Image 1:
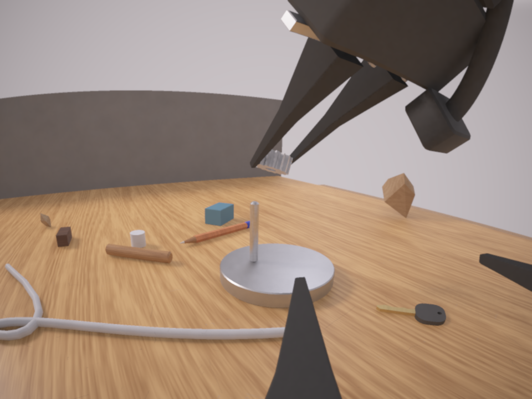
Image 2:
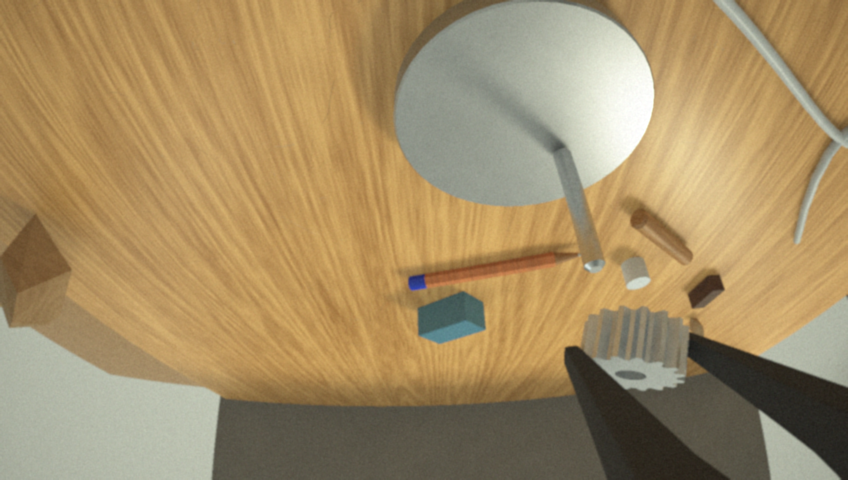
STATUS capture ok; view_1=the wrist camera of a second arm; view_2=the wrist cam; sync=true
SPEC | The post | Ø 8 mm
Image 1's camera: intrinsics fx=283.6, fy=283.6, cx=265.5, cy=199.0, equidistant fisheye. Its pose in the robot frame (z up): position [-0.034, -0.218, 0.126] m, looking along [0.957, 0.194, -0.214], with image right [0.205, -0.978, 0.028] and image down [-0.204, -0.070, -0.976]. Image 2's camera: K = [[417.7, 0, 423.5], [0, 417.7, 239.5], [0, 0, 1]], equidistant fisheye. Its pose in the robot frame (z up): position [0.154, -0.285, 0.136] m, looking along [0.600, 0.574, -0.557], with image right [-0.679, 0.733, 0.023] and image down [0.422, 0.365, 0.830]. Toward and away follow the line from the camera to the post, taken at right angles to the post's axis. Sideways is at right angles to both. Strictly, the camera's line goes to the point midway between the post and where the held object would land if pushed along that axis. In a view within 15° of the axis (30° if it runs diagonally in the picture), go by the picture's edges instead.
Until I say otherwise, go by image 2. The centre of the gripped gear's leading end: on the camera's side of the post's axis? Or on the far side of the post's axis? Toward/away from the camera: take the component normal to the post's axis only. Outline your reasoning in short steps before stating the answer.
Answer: Image 2: leading end at [636, 329], post at [595, 269]
Image 1: leading end at [270, 169], post at [254, 201]
Let g be the gap along the axis, d the offset away from image 2's camera, and s the offset to the right in image 2
s ≈ 7.9 mm
In image 2 it looks 18.7 mm out along the axis: 0.9 g + 0.44 d - 0.01 s = 18.7
In image 1 it looks 12.0 mm across the axis (right is positive): -0.85 d - 0.53 s = 12.0
Solving: g = 30.2 mm, d = -19.0 mm
Answer: Camera's side
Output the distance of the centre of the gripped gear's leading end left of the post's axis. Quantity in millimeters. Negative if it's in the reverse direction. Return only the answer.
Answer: -7.9
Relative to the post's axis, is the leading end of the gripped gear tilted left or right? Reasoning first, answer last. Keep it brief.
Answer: Leading end at [636, 329]
10 mm back along its center line: [632, 364]
If it were straight, that would be at [644, 363]
The difference has a component of 12.5 px left
At about 3.73 px/mm, that's 12.5 / 3.73 = 3.4 mm
Its tail end leans asin(3.4 / 10) = 20° that way, so its leading end points right
Answer: Right
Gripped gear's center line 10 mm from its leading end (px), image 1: [273, 157]
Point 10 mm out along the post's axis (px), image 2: [602, 295]
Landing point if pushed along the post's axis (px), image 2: [611, 235]
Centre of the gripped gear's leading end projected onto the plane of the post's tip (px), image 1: [269, 206]
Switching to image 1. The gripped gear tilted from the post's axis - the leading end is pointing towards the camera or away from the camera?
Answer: Towards
